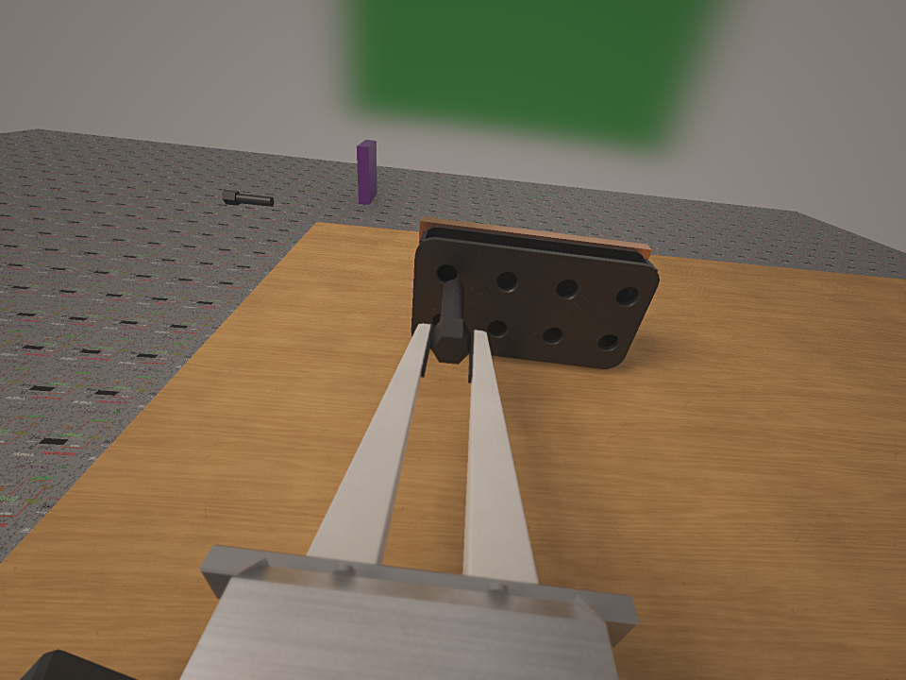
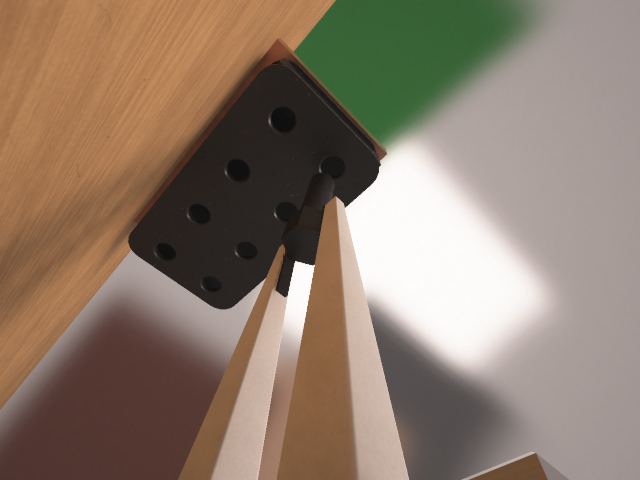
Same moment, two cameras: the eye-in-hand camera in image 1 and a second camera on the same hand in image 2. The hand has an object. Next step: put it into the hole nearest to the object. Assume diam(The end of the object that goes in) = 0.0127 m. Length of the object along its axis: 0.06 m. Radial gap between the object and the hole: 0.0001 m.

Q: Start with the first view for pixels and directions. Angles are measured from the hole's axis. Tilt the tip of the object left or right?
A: Right
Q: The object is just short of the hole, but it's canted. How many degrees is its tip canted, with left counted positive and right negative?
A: +3°
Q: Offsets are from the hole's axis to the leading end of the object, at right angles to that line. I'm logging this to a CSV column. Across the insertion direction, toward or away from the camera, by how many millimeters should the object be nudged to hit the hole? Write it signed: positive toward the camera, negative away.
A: 0.9
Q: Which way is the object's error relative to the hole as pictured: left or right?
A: Right
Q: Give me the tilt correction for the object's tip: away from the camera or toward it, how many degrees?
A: Away from the camera, 2°
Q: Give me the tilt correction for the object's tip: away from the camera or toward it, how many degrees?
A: Away from the camera, 2°
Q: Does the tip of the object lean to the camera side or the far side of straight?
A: It leans to the camera side, by 2°.
